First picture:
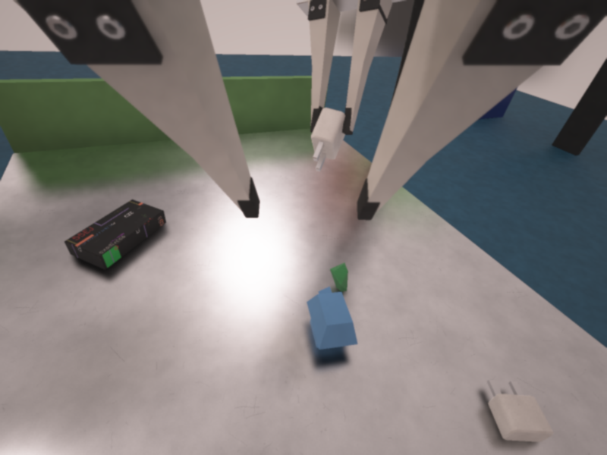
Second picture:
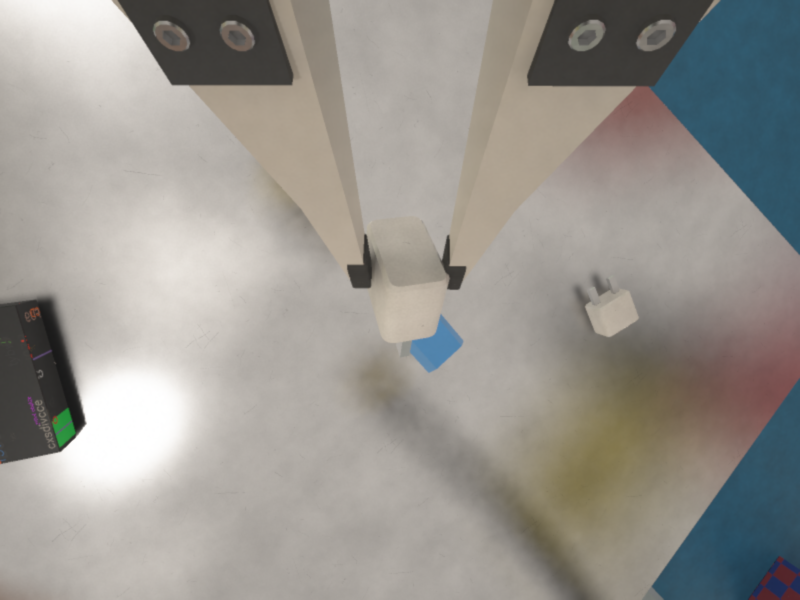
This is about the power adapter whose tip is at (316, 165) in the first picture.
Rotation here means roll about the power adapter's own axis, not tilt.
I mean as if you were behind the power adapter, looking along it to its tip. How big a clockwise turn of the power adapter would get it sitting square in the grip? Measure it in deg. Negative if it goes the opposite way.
16
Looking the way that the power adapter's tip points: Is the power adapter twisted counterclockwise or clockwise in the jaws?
counterclockwise
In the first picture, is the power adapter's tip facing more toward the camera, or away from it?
toward
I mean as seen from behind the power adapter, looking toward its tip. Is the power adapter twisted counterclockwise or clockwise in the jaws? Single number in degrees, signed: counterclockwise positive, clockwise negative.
16
